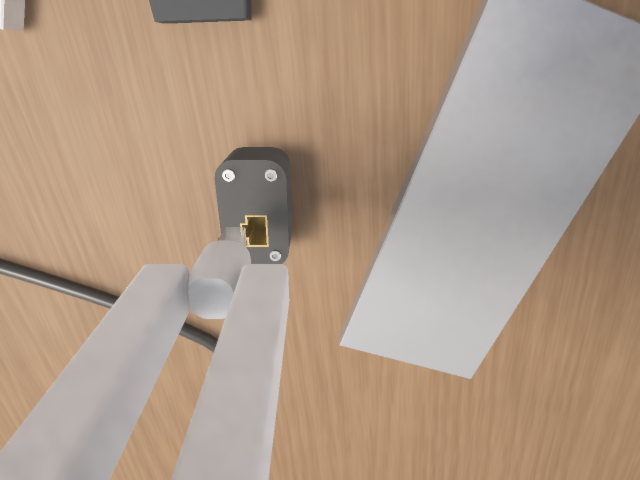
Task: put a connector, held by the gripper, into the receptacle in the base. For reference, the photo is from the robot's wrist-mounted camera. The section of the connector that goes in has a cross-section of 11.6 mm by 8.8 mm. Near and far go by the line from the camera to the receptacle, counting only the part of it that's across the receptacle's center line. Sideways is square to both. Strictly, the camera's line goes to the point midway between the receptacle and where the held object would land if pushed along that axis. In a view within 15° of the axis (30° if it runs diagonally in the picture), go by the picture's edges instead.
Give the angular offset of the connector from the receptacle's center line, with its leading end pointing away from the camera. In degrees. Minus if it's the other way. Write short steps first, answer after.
If it were straight, the connector would be seen about 28° from end-on
It's seen about 28° from end-on
Its tail end leans 28 - 28 = 0°
=> 0

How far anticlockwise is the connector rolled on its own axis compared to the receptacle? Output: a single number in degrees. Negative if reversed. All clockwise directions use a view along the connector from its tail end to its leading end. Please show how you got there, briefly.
Across its leading end, its midline runs from (224, 242) to (249, 242)
Matched to the receptacle, that would run from (224, 242) to (249, 242)
So it's rolled about 0°
=> 0

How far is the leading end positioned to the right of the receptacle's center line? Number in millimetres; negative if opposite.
-5.3

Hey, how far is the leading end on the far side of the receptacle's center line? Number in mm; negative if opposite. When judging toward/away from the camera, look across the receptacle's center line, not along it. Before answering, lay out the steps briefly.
Leading end at (236, 242), receptacle at (257, 231)
Gap along the axis ≈ 20.1 mm
Pushed straight in, it lands at (246, 219)
Its miss has a component of 6.9 px nearer to the camera
Scale that way ≈ 2.34 px/mm
Offset = 6.9 / 2.34 = 2.9 mm
=> -2.9

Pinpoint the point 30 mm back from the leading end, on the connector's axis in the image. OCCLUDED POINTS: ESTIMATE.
(216, 289)

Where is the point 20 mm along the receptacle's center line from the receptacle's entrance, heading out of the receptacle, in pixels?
(248, 254)

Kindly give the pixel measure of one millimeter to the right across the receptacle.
2.6

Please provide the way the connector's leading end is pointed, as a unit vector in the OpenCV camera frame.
[0.00, -0.42, 0.91]

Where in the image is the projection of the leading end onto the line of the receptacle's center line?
(248, 254)
